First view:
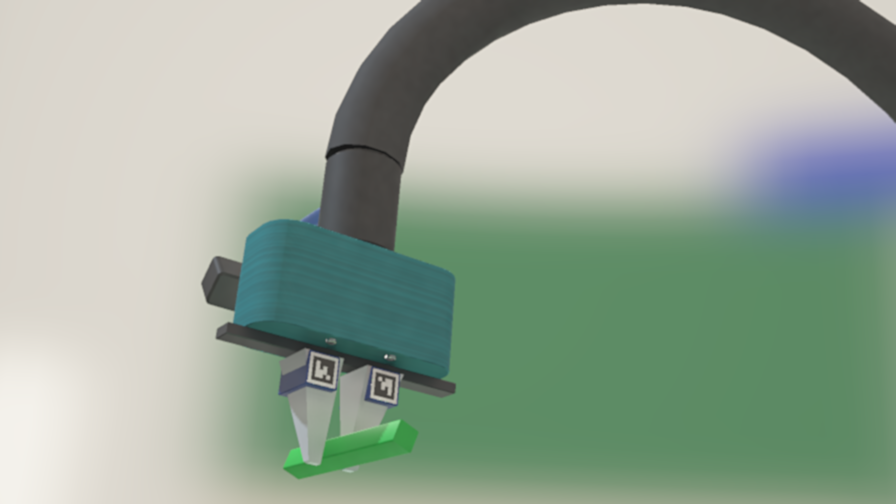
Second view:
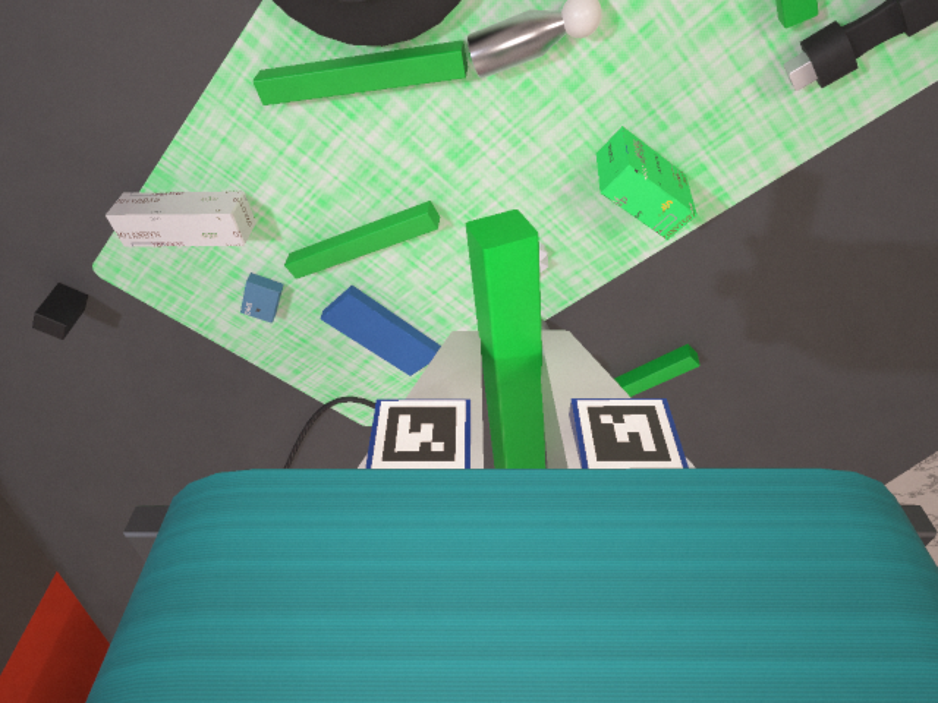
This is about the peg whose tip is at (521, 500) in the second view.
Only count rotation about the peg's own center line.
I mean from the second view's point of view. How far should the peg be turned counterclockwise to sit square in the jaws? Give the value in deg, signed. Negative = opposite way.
-19
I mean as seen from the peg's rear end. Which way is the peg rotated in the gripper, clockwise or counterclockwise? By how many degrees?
Counterclockwise, 19 degrees
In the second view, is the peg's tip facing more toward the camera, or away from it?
Away
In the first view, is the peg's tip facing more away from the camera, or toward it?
Toward
